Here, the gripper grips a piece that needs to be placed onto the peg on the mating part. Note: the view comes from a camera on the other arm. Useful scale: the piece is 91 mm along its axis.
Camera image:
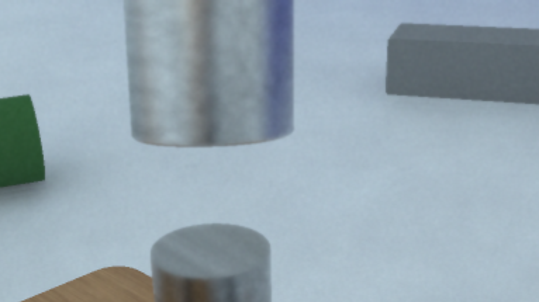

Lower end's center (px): (212, 134)
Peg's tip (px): (210, 249)
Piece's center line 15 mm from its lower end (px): (208, 5)
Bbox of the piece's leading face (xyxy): [132, 123, 293, 147]
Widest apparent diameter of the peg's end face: 120 px
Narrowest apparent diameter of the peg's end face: 54 px
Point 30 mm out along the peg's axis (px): (196, 12)
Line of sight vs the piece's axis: 82°
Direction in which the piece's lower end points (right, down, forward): [0.04, 0.93, 0.37]
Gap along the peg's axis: 14.8 mm
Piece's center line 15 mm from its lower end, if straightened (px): (206, 9)
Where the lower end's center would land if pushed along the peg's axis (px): (218, 242)
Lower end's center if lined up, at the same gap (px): (204, 140)
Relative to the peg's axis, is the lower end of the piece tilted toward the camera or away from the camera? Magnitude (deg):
Toward, 12°
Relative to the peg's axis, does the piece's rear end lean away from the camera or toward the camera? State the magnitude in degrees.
Away, 12°
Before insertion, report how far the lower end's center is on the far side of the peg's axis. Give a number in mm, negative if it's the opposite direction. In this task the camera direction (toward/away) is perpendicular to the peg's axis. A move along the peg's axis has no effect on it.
+2.1
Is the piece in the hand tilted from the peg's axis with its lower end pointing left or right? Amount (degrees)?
Left, 1°
